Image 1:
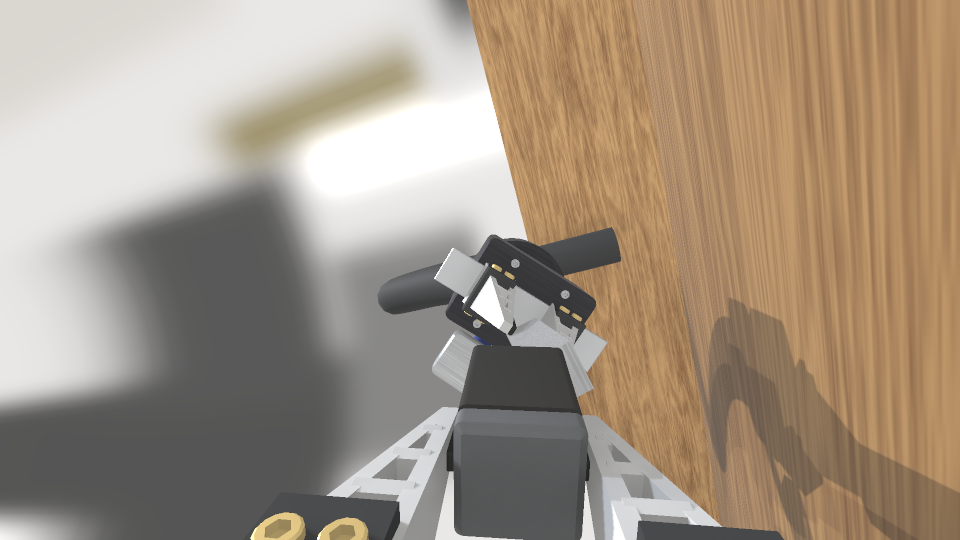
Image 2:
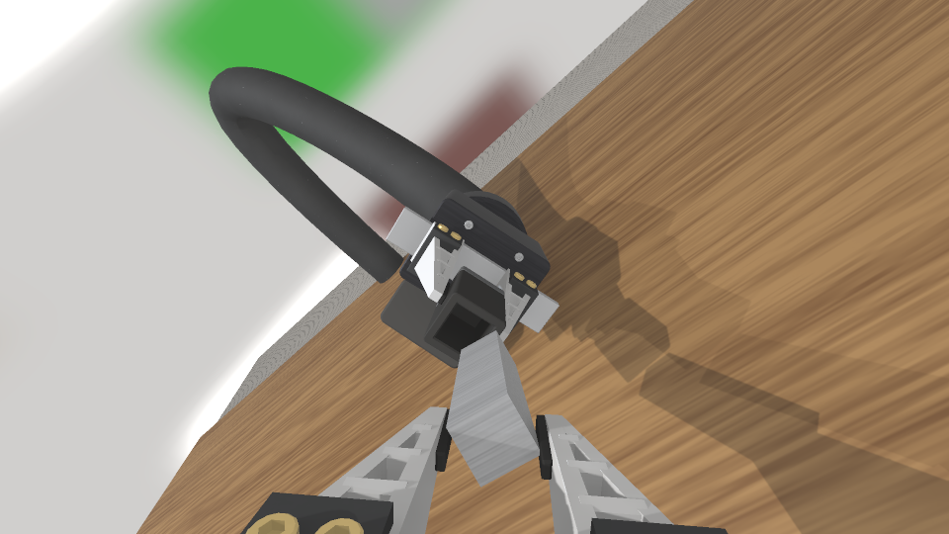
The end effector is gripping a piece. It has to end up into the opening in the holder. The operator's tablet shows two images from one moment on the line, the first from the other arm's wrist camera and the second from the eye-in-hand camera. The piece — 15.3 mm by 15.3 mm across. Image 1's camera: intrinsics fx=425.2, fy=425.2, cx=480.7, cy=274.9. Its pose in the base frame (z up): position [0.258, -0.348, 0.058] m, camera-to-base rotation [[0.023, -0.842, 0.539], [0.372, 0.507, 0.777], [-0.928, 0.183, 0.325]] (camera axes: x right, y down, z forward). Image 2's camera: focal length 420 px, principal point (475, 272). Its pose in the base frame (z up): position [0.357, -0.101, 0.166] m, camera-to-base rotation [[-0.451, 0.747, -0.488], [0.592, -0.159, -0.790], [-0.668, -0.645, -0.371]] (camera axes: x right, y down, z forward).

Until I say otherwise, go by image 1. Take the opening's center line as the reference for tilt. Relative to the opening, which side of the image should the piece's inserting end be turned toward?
Left
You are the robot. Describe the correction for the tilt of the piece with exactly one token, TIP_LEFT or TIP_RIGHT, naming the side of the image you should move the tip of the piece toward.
TIP_LEFT
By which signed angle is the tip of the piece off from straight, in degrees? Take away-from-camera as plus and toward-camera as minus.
-11°
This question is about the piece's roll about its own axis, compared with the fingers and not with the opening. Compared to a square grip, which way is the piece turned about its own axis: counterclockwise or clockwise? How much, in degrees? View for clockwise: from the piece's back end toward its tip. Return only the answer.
32 degrees counterclockwise
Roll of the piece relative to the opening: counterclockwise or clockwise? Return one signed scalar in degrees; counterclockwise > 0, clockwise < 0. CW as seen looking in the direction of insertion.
-27
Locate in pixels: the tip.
(558, 376)
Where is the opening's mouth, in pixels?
(516, 387)
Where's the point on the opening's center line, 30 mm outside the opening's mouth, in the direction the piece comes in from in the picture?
(515, 347)
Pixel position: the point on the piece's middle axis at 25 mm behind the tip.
(544, 359)
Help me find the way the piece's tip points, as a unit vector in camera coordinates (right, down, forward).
[0.02, 0.00, -1.00]
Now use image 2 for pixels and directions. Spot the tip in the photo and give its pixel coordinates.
(488, 357)
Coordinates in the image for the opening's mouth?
(464, 332)
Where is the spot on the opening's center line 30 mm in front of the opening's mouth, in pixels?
(456, 371)
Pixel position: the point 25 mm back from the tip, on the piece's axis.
(489, 377)
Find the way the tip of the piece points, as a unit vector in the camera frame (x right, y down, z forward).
[0.01, -0.06, 1.00]
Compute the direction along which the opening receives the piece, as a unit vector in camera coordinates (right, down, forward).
[0.05, -0.27, 0.96]
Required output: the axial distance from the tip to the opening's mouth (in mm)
5.8
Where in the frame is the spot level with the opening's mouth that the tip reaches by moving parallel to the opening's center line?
(488, 350)
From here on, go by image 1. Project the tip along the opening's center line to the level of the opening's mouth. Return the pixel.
(561, 386)
